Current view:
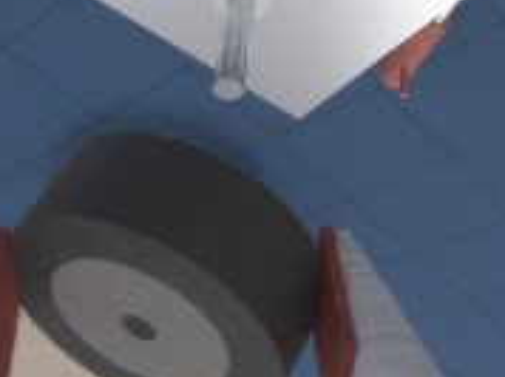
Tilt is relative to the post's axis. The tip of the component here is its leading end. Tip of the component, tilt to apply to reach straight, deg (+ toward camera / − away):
2°

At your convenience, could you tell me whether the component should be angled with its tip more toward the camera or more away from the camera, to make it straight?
Toward

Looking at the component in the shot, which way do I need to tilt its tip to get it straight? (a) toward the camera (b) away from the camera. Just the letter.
a

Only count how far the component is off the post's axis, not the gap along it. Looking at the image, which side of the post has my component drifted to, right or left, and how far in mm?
Left, 2.3 mm

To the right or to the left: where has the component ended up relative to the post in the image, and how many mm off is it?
To the left, 2.3 mm

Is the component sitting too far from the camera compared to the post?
No

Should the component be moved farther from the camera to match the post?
Yes

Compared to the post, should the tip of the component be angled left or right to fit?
Left.
